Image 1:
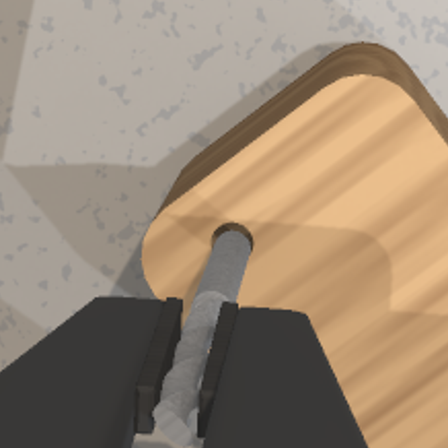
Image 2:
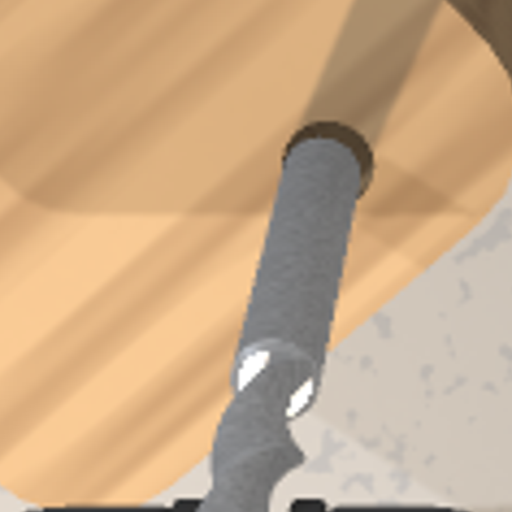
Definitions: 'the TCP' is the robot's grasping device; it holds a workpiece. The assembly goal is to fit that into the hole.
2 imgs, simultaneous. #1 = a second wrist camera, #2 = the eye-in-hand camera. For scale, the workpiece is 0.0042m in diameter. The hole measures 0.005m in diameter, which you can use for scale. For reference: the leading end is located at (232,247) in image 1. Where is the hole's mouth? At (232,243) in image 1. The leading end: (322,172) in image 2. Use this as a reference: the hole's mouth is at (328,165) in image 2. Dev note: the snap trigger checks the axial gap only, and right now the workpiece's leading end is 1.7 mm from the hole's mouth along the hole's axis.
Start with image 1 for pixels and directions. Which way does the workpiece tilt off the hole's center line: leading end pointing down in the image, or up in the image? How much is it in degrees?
0.0°
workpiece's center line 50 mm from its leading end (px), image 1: (193,365)
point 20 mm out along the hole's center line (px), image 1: (218,282)
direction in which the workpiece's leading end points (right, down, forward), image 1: [-0.01, -0.26, 0.97]
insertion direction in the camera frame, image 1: [-0.01, -0.26, 0.97]
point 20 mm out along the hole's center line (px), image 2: (299,294)
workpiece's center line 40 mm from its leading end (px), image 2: (256,461)
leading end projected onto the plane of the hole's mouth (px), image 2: (324,162)
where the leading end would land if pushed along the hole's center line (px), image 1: (233,244)
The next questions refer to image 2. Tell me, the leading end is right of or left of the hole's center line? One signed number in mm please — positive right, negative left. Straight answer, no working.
-0.2
